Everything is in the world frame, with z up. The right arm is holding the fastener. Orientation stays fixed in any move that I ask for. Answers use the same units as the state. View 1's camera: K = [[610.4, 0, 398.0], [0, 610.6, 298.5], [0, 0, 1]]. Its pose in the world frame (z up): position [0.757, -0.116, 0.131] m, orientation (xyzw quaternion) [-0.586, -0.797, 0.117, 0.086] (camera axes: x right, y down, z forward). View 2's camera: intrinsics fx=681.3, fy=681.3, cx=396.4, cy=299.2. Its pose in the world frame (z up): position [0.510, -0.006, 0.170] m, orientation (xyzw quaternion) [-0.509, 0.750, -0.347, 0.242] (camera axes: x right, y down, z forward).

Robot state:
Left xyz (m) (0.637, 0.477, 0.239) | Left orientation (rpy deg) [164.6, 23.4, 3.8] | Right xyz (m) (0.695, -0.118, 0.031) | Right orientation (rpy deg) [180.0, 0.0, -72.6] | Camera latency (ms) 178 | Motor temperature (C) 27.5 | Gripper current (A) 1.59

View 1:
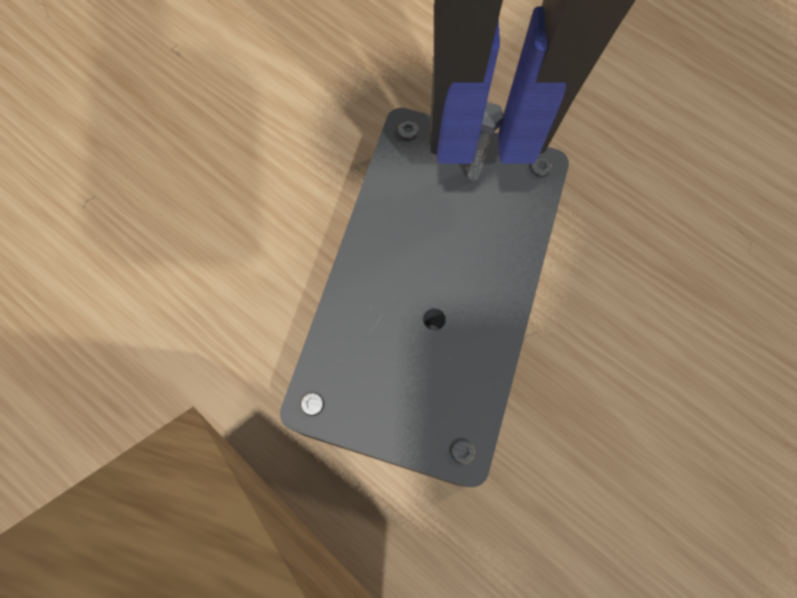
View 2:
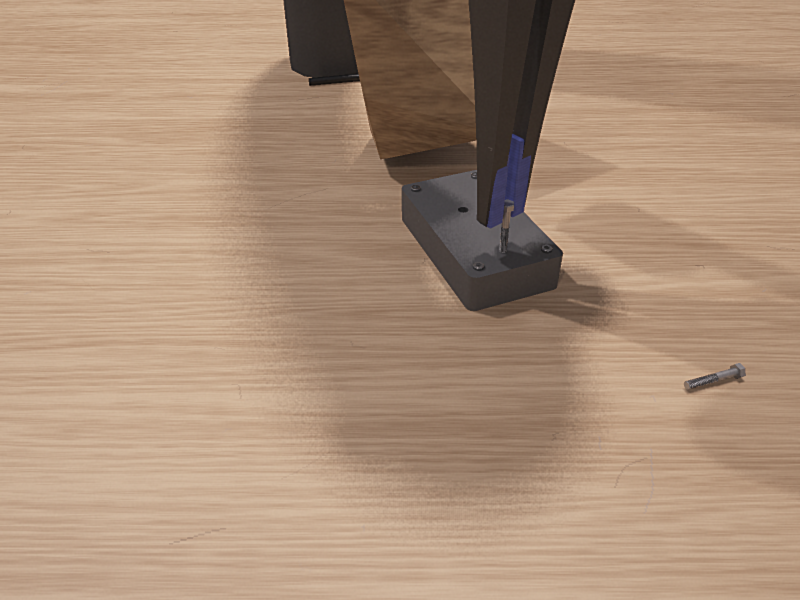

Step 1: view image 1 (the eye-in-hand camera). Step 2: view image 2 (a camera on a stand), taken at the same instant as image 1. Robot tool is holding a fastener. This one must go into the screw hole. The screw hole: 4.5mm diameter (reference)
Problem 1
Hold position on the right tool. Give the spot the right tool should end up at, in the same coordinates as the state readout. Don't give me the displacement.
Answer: (0.695, -0.118, 0.031)
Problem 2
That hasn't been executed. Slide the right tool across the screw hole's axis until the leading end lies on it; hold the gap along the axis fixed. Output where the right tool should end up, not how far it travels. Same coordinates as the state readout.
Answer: (0.727, -0.117, 0.031)
